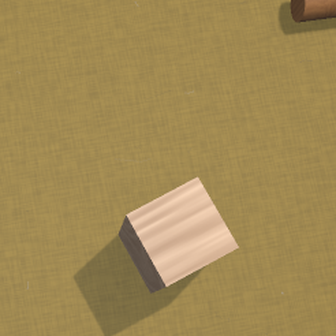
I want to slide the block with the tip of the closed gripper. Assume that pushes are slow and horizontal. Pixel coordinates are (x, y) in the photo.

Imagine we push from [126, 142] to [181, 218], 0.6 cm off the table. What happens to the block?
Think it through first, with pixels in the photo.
In the photo, it goes mostly down.
The center of mass is at [172, 240]. Projected to the push's height, it's at [165, 246].
The push's line passes right of the center of mass.
Pushing down, right of the center of mass, turns it clockwise.
Answer: It slides, and turns clockwise by about 25° (seen from above).
